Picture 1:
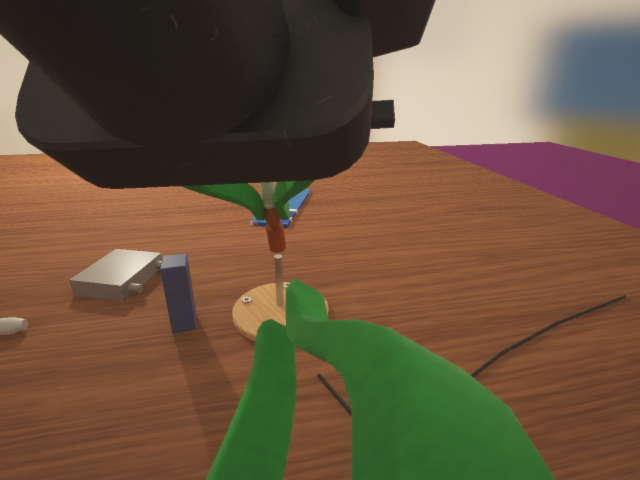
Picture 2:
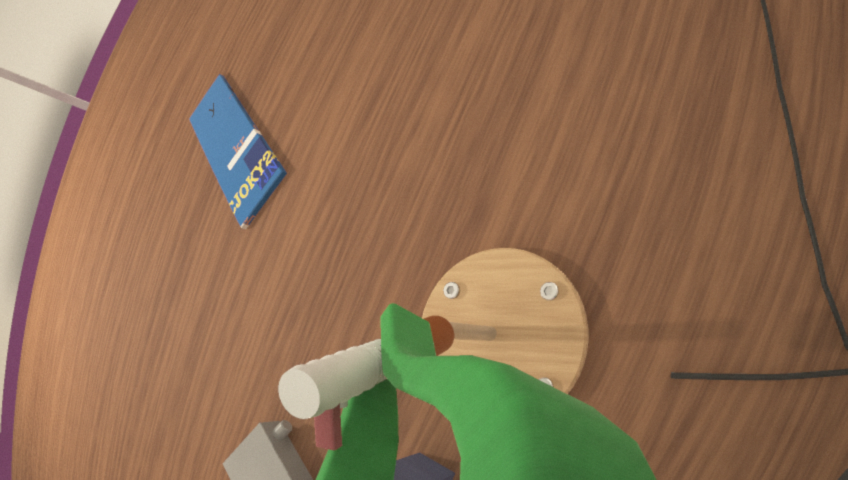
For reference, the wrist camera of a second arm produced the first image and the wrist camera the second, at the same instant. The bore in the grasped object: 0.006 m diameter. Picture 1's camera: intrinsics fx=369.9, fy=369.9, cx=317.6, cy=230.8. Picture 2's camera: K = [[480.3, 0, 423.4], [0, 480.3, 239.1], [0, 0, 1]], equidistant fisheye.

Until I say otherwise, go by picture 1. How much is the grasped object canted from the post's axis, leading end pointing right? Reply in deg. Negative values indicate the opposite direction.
5
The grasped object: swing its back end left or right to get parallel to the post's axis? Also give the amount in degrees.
5° right
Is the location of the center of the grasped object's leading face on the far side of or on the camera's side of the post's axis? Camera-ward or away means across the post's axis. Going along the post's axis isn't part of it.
Camera's side
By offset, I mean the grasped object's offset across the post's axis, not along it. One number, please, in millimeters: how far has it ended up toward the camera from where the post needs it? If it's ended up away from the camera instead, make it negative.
+3.3 mm
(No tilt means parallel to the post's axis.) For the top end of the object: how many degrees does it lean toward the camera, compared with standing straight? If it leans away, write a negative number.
+12°
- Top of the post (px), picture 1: (278,256)
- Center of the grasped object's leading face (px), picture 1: (278,247)
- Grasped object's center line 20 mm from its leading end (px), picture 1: (273,223)
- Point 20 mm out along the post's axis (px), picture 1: (277,229)
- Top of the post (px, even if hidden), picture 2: (441,329)
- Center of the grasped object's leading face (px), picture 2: (436,334)
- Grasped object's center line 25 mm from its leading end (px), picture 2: (399,350)
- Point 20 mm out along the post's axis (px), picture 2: (406,326)
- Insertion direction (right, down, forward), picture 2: [0.50, 0.20, 0.84]
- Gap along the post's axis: 8.1 mm
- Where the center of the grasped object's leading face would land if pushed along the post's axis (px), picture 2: (449,335)
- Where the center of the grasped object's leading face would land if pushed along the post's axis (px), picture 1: (278,258)
